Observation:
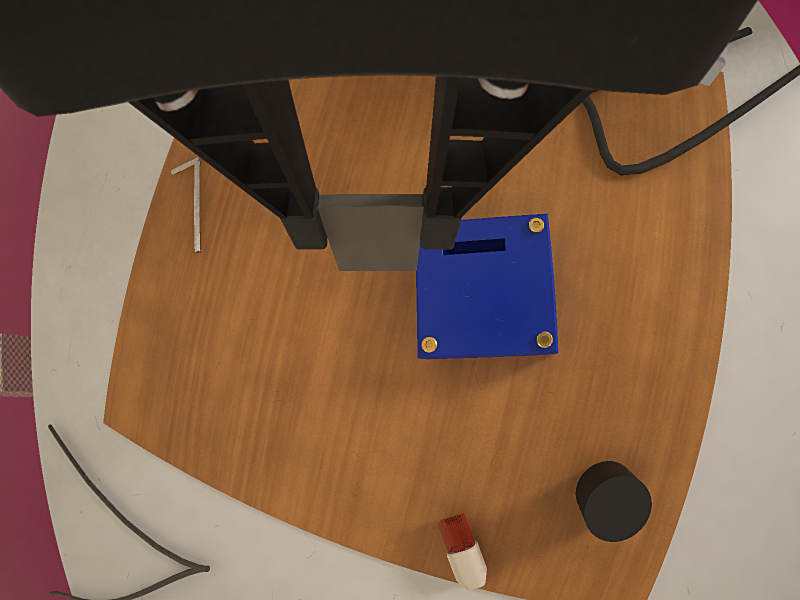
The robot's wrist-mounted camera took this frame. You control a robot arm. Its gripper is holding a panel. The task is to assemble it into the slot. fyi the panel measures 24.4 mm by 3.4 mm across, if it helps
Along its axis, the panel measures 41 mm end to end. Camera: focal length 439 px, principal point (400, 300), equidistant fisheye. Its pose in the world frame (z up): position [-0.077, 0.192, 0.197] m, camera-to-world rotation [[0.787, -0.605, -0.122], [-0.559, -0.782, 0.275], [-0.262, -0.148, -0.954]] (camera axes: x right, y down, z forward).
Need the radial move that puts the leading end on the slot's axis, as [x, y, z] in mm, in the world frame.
[31.5, -0.5, 0.0]
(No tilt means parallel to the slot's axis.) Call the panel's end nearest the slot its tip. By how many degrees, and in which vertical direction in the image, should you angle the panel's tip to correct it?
9° up
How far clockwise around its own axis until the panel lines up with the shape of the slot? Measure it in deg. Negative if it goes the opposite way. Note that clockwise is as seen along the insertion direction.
0
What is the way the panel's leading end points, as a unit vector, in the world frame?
[-0.30, 0.03, -0.95]
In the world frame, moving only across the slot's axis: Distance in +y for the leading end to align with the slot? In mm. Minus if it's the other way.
-0.5
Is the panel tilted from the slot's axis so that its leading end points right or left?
left
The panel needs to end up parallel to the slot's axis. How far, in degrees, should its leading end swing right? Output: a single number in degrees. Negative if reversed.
15
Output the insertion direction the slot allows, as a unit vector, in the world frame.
[0.00, 0.00, -1.00]
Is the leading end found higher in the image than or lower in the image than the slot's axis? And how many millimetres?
17.9 mm lower
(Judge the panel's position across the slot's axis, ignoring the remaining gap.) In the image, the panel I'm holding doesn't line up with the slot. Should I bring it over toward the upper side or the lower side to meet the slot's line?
upper
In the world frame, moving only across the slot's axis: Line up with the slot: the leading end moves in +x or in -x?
+x
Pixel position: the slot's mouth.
(473, 246)
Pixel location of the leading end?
(377, 266)
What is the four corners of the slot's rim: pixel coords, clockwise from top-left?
(442, 242), (504, 238), (505, 250), (443, 254)
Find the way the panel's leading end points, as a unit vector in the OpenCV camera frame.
[0.00, 0.30, 0.95]
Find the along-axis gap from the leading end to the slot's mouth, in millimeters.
48.2
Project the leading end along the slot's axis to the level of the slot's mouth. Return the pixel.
(413, 291)
